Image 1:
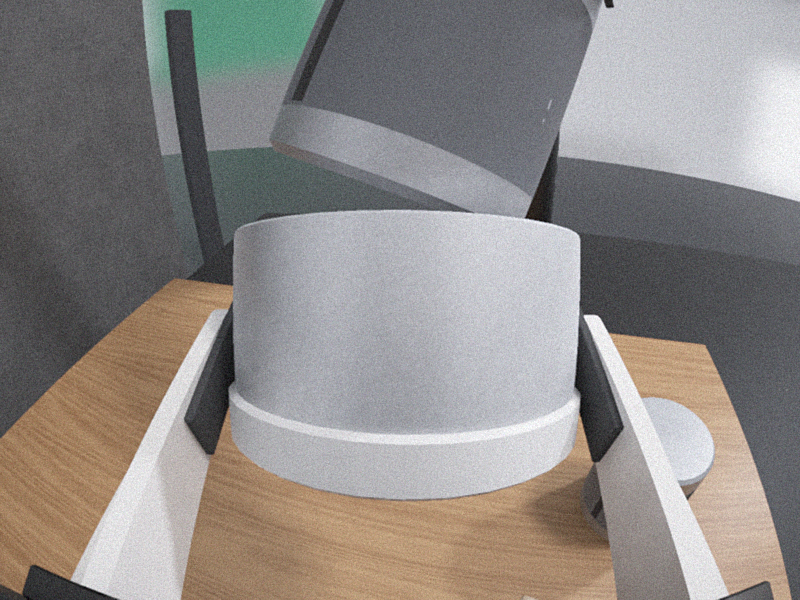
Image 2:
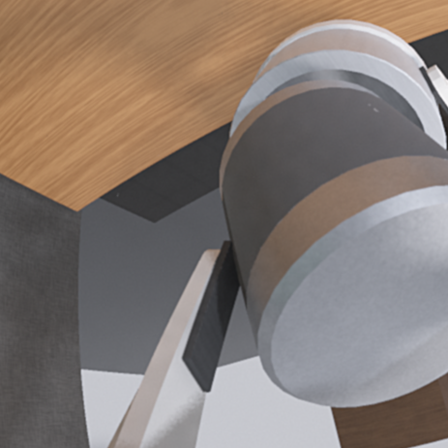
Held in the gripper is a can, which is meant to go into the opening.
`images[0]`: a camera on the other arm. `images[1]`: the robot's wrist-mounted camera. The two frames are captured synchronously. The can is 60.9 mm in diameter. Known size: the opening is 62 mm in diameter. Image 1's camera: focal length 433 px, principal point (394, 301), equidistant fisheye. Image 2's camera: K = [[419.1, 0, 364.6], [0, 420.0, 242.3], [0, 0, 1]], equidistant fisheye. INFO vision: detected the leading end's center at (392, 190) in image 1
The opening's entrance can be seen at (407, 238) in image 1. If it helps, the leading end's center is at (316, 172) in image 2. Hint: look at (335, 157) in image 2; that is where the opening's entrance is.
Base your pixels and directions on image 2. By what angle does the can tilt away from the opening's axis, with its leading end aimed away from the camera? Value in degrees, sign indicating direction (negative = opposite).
+7
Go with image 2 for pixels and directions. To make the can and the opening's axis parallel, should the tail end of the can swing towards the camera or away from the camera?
Away
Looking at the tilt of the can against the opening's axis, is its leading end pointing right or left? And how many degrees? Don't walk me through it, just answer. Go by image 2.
Left, 22°
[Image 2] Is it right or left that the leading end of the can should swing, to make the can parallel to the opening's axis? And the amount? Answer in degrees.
Right, 22°
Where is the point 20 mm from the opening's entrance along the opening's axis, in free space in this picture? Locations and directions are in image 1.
(408, 151)
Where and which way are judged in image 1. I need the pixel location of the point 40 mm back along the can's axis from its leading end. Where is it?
(452, 38)
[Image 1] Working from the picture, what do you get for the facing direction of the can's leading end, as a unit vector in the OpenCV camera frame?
[-0.35, 0.90, 0.25]
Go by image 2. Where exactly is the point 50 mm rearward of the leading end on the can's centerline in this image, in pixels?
(381, 276)
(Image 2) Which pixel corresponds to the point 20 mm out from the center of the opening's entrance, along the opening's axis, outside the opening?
(330, 190)
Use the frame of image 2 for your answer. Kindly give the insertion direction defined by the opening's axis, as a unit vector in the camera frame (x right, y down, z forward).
[0.02, -0.66, 0.75]
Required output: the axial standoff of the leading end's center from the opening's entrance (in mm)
11 mm
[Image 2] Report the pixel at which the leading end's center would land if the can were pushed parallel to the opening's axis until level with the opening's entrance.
(320, 154)
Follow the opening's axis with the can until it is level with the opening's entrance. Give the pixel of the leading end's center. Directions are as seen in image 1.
(391, 239)
